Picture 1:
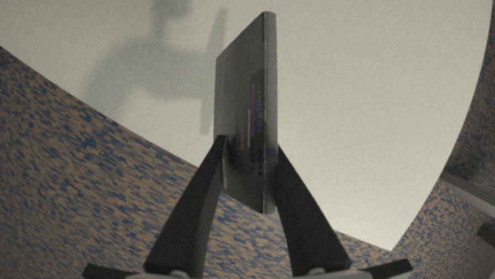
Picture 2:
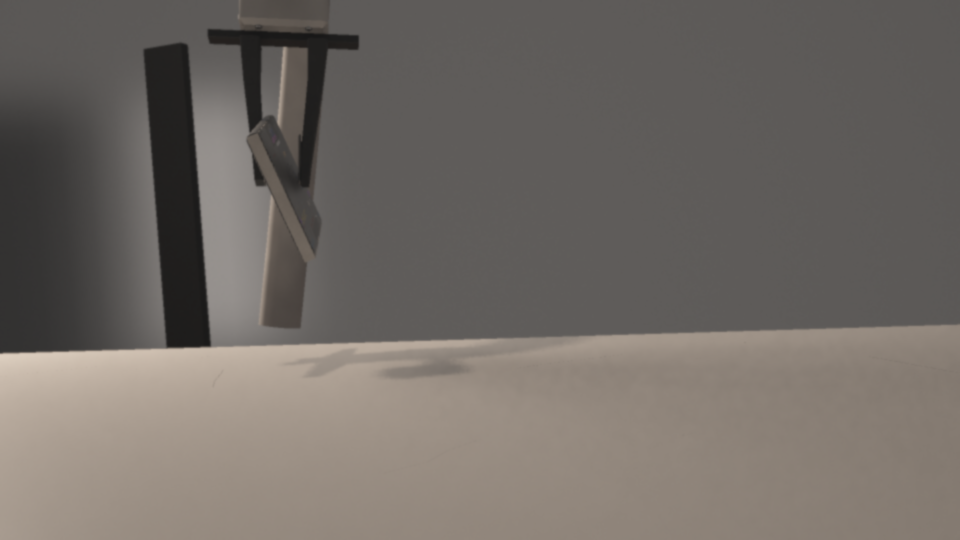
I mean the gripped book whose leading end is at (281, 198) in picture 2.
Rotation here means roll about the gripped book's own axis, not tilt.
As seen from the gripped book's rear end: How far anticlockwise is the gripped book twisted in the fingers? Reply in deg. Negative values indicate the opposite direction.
-24

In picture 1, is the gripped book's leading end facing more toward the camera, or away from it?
away

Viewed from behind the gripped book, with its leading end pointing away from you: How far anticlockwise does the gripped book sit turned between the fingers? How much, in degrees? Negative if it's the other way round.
-24

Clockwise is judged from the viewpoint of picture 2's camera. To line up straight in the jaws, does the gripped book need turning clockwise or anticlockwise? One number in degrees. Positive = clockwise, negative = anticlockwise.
24
